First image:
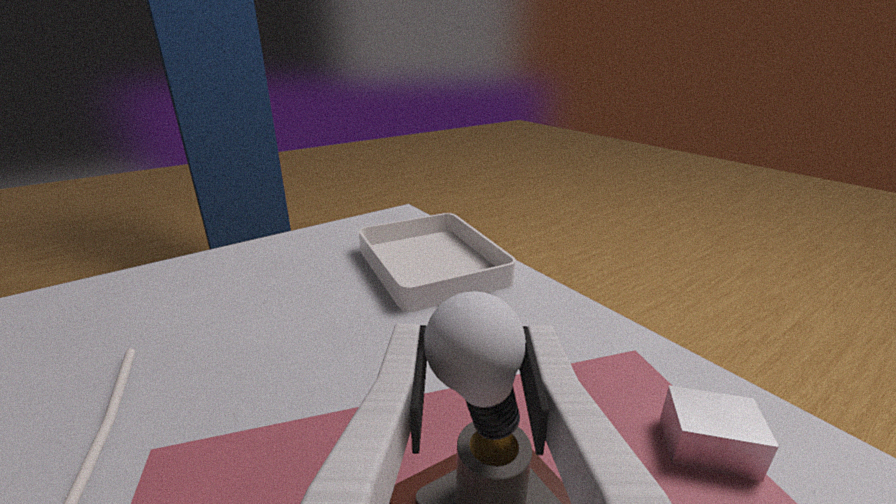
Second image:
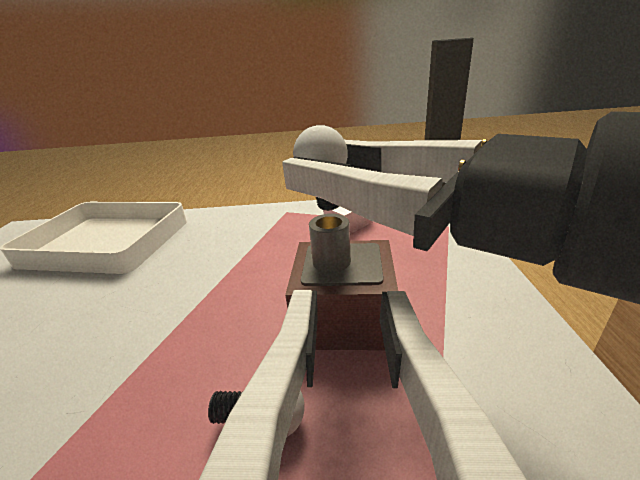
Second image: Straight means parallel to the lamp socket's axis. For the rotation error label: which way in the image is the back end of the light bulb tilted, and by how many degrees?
Left, 6°
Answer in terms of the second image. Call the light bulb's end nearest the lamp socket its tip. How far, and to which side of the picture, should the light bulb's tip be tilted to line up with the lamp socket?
6° to the left
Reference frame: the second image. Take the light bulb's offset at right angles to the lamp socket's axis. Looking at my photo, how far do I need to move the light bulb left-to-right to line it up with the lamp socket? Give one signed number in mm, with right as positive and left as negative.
-2 mm
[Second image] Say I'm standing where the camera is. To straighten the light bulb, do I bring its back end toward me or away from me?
Away
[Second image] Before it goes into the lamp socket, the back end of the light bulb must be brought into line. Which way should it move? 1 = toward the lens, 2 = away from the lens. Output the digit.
2
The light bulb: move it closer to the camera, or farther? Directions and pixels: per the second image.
Farther
